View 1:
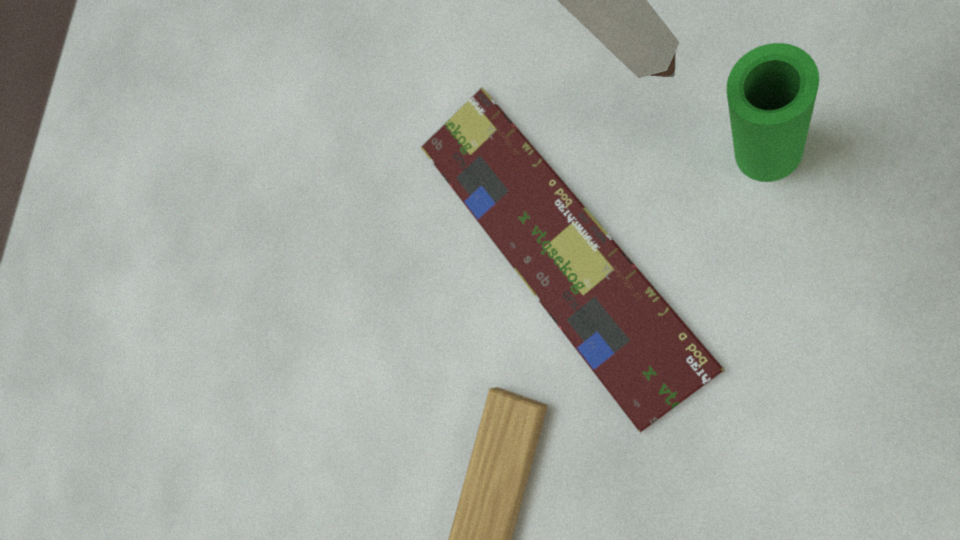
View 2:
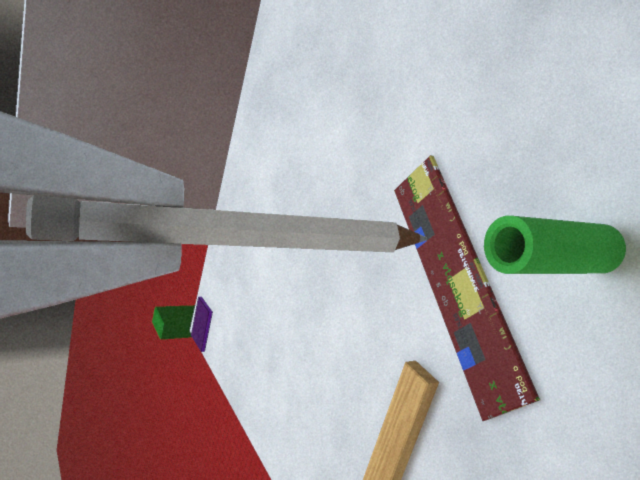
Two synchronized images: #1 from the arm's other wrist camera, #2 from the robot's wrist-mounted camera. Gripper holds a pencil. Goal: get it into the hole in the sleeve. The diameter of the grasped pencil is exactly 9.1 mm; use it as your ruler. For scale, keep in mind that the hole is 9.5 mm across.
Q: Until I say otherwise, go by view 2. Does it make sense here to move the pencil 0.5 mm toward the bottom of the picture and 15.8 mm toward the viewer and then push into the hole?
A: Not yet. Tilt the pencil's back end 10° toward the viewer, pivoting on its leading end. Then make that move, and guide it straight in.
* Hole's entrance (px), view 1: [771, 83]
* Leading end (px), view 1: [672, 74]
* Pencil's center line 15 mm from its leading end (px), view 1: [642, 41]
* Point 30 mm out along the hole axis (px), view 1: [775, 3]
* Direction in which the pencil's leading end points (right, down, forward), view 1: [0.56, 0.09, 0.82]
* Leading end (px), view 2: [426, 238]
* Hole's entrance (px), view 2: [507, 244]
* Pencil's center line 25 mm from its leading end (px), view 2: [343, 234]
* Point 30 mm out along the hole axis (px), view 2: [424, 240]
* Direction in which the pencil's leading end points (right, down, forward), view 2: [0.92, 0.05, 0.40]
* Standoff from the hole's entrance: 13.7 mm
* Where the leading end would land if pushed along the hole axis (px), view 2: [460, 240]
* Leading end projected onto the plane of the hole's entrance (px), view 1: [681, 102]
